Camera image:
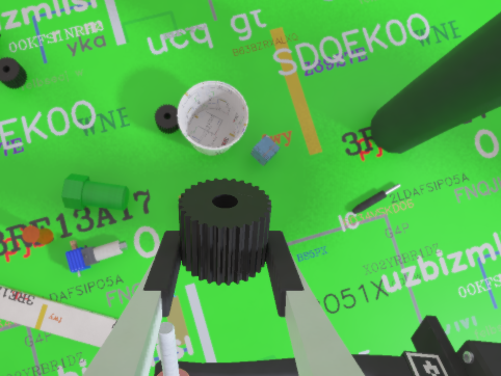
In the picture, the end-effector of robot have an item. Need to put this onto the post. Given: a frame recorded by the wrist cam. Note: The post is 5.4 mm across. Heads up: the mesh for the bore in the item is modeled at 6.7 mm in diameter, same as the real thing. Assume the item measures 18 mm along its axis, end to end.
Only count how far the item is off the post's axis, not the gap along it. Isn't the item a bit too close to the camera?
No

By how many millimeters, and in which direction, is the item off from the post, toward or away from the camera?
1.2 mm away from the camera

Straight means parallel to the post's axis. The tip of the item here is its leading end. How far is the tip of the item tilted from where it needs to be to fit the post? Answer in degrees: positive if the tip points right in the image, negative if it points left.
-2°

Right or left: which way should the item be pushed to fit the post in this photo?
It should be pushed to the left.

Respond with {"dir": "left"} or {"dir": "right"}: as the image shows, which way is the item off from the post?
{"dir": "right"}

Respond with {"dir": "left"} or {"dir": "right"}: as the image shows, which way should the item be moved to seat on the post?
{"dir": "left"}
